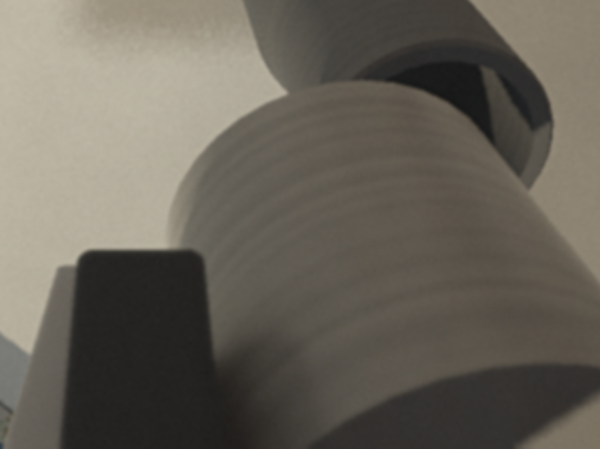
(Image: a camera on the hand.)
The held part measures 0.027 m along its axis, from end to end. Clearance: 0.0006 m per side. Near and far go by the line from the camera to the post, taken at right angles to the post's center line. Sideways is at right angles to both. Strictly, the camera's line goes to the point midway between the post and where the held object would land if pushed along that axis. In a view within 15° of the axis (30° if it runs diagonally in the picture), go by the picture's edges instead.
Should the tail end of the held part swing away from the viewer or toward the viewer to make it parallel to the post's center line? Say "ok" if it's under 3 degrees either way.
ok

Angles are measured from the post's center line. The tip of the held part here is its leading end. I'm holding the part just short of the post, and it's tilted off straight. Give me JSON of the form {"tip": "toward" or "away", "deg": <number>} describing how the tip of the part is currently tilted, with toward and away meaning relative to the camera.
{"tip": "toward", "deg": 2}

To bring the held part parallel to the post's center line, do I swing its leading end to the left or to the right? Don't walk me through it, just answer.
Right
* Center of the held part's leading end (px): (335, 230)
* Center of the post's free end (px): (435, 148)
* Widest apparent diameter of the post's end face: 235 px
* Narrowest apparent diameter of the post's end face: 189 px
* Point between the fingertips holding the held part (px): (422, 399)
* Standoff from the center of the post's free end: 11.0 mm
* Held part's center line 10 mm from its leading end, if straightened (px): (368, 324)
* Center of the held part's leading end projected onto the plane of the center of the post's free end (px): (307, 151)
